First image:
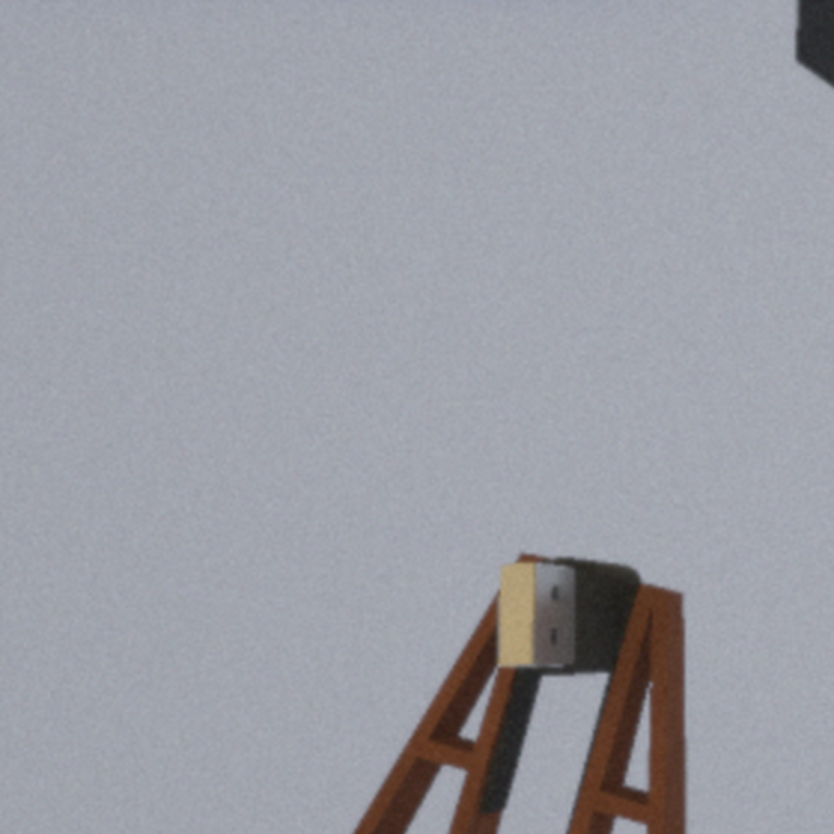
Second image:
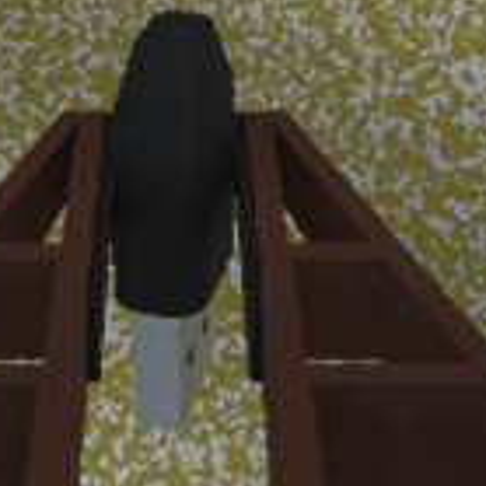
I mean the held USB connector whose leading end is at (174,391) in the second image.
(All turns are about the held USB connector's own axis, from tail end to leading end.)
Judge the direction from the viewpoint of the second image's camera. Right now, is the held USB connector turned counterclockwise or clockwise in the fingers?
clockwise
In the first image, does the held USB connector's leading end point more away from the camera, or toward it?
toward
